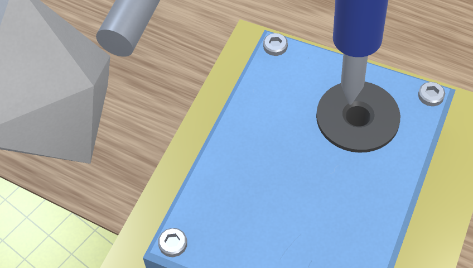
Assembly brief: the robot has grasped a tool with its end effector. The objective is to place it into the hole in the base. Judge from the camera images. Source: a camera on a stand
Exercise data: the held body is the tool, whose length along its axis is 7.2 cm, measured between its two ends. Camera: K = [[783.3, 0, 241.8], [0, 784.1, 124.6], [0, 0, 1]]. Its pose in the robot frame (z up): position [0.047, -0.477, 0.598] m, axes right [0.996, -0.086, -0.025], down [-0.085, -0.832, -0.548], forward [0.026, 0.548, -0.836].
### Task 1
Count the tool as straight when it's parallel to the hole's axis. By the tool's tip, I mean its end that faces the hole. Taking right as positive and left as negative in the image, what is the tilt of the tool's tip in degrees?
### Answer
1.5°
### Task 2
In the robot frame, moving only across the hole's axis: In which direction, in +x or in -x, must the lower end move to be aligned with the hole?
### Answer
+x
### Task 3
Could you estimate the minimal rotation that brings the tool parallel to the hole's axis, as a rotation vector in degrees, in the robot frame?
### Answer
[0, 1, 0]
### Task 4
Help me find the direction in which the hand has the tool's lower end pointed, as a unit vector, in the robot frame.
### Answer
[0.03, -0.01, -1.00]
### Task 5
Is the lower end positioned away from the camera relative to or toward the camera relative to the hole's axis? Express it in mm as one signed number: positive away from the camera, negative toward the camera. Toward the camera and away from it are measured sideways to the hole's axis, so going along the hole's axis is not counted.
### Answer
-2.0
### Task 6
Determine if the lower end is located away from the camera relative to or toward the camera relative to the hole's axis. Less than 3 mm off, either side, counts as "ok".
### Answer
ok
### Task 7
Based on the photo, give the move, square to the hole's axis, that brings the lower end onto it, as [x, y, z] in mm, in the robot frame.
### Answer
[3.0, 1.2, 0.0]
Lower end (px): (350, 103)
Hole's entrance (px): (358, 114)
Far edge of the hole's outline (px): (360, 104)
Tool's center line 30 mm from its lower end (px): (358, 24)
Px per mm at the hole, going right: 3.9
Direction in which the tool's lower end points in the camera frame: [0.05, 0.55, 0.83]
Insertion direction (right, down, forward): [0.02, 0.55, 0.84]
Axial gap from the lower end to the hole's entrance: 7.1 mm
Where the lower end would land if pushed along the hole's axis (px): (347, 118)
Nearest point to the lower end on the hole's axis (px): (361, 98)
